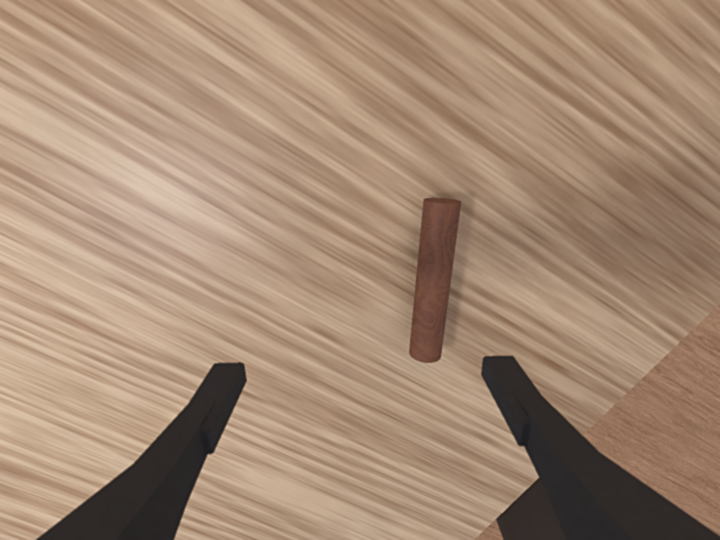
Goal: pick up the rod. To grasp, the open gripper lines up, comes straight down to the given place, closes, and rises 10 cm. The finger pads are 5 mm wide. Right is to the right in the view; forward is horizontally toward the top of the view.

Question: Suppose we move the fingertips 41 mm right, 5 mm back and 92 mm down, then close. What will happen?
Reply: It's held firmly, and lifts cleanly.

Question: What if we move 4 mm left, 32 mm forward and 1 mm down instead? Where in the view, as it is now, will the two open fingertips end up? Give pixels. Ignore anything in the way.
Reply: (221, 280) and (479, 273)
